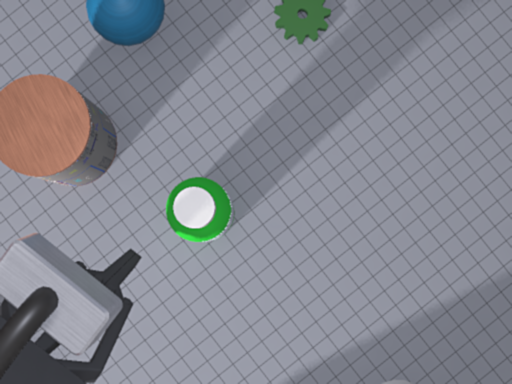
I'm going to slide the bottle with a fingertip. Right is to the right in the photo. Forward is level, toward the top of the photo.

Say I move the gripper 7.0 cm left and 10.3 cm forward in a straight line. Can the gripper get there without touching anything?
No
